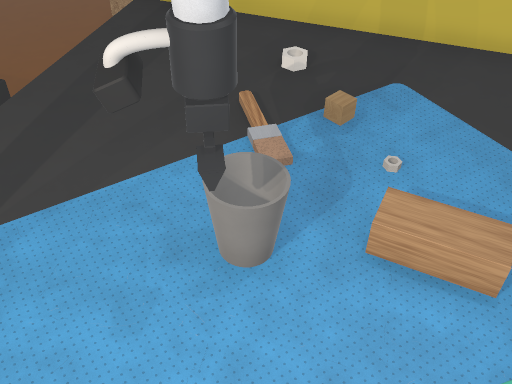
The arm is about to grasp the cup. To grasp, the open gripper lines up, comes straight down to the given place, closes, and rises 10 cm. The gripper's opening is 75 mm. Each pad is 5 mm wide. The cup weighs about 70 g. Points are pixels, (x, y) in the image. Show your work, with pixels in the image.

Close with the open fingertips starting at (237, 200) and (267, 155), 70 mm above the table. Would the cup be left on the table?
Way in: clear.
The fingers overlap it by 22 mm from their tips.
Width at the pads: 5 mm
Once gripped, the pads press on it head-on.
Weight: about 70 g
Center of mass: (246, 216), 37 mm horizontally from the middle of where it's gripped
The pads can hold that.
Answer: No
